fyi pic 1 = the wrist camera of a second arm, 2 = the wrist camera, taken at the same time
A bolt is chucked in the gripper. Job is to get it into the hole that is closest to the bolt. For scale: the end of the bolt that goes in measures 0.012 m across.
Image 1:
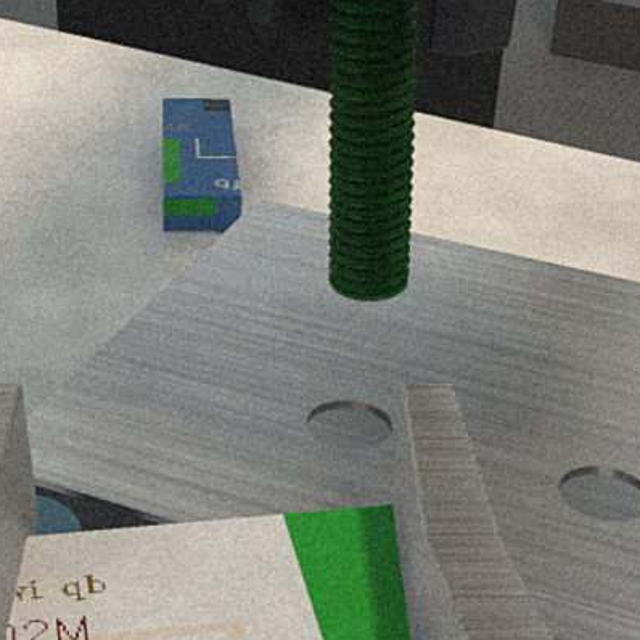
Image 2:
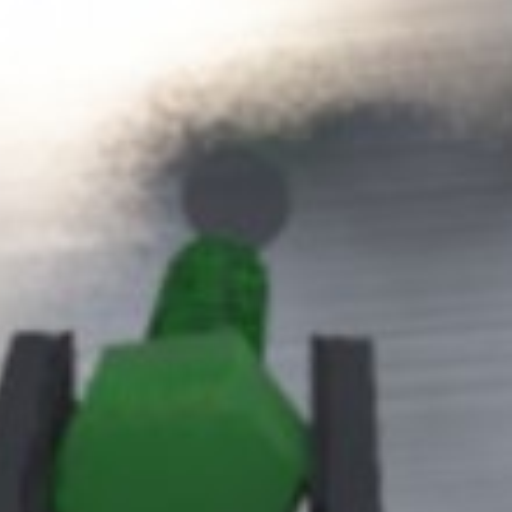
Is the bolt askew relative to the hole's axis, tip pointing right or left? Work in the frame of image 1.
Right
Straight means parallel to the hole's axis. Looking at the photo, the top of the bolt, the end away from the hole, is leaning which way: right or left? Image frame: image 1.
left
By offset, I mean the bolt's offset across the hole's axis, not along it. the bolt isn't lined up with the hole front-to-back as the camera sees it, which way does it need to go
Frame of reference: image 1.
forward, toward the camera
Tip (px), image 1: (368, 283)
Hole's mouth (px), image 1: (349, 424)
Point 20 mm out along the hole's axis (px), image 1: (358, 311)
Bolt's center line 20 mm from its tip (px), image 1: (371, 156)
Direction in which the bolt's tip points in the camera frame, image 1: [0.03, 0.82, 0.57]
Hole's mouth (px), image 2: (236, 202)
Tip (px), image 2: (216, 285)
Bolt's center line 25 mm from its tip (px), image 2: (202, 359)
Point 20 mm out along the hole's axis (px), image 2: (219, 251)
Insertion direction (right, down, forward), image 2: [0.06, -0.18, 0.98]
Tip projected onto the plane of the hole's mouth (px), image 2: (236, 224)
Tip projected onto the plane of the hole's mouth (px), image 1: (357, 415)
